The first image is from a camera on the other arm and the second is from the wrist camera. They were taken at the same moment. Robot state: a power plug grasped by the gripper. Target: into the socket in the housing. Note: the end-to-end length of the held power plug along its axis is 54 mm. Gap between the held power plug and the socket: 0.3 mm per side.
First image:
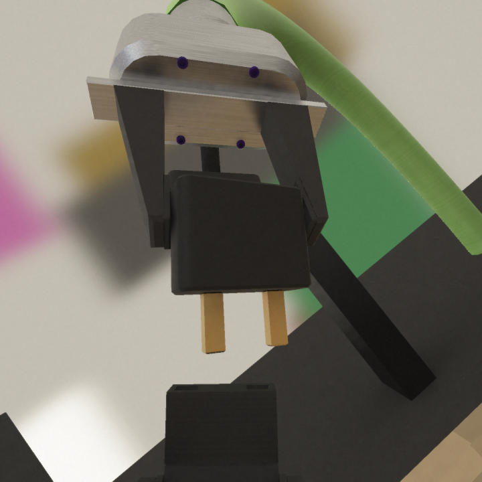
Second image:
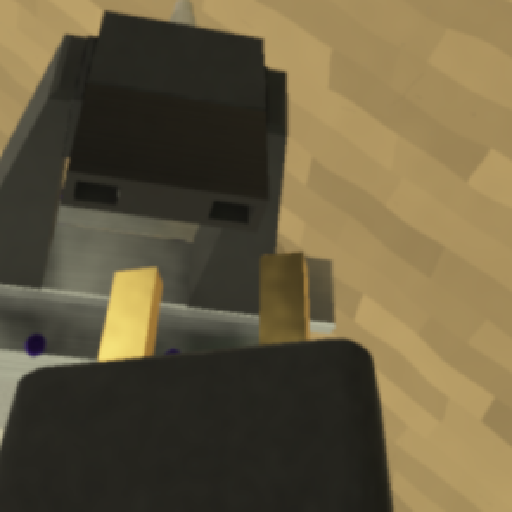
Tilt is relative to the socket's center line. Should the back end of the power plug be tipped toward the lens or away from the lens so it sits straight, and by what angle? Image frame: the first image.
Toward the lens, 3°
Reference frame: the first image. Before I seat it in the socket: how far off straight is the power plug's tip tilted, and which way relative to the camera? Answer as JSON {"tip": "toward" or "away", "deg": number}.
{"tip": "toward", "deg": 3}
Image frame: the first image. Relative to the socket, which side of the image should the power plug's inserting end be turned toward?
Left
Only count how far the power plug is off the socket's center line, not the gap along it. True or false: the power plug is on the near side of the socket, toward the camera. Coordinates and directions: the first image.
False
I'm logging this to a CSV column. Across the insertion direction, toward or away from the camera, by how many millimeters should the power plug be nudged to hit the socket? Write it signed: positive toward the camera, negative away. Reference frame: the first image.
0.8
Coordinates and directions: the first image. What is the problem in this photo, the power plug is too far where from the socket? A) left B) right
B
